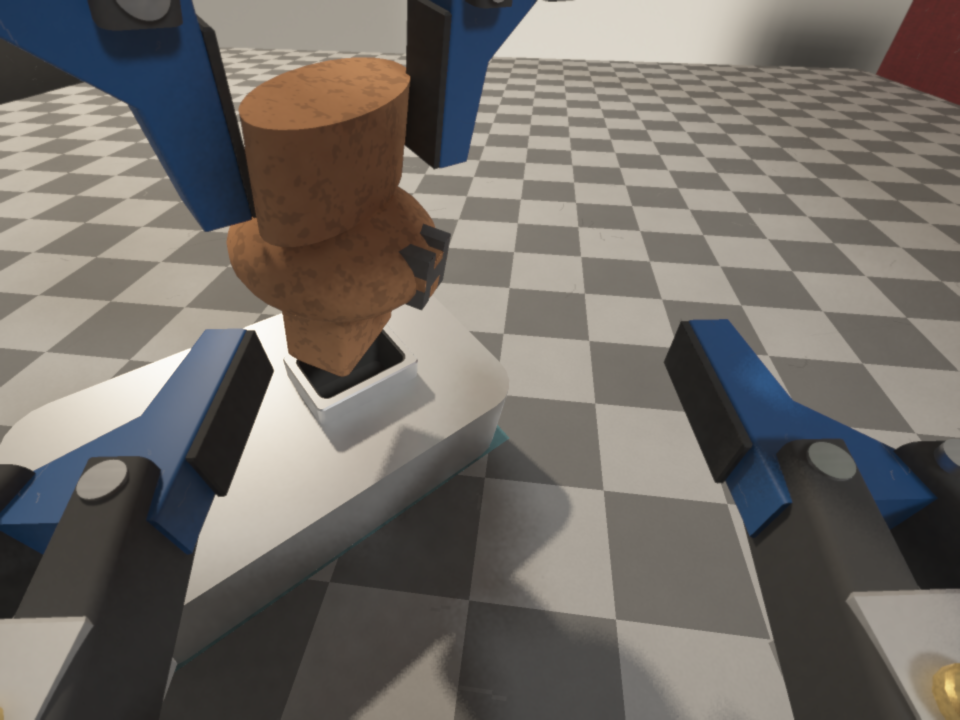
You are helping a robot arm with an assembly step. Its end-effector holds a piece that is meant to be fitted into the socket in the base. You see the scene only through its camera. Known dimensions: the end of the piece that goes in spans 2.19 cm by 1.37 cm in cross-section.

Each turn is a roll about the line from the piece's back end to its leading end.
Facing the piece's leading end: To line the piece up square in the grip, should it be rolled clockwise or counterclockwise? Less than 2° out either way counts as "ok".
counterclockwise

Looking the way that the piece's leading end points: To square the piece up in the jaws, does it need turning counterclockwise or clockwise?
clockwise
